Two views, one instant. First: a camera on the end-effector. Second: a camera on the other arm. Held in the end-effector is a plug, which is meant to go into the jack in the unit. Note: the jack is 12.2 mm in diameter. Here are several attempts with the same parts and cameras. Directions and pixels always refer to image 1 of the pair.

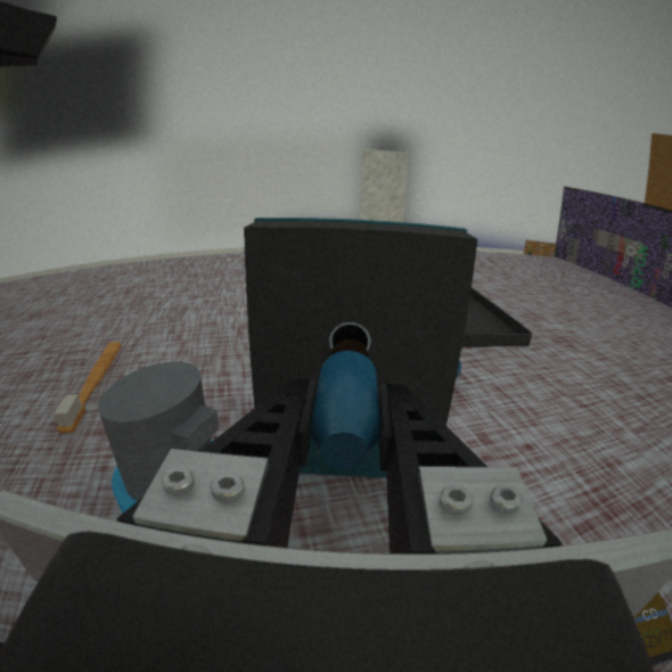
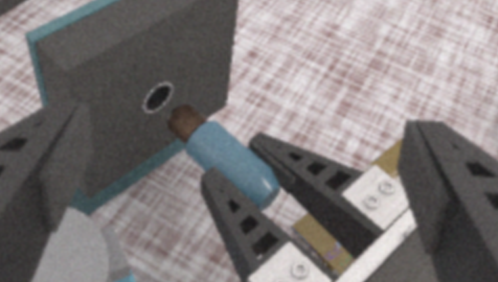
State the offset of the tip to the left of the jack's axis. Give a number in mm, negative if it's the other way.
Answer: 0.0
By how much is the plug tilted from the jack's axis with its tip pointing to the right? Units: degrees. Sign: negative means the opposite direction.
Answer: 0
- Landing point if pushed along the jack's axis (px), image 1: [350, 341]
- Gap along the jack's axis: 10.4 mm

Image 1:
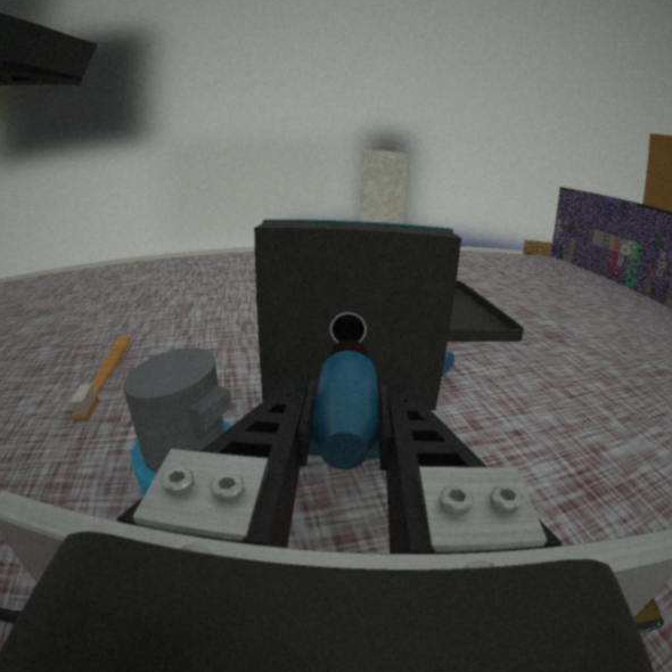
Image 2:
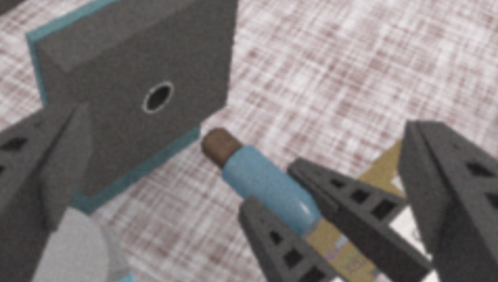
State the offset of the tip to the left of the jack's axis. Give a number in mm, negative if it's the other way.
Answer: -0.9
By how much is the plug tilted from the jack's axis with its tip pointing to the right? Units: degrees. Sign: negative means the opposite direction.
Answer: 0
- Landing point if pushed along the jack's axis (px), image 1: [350, 323]
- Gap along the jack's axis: 27.3 mm
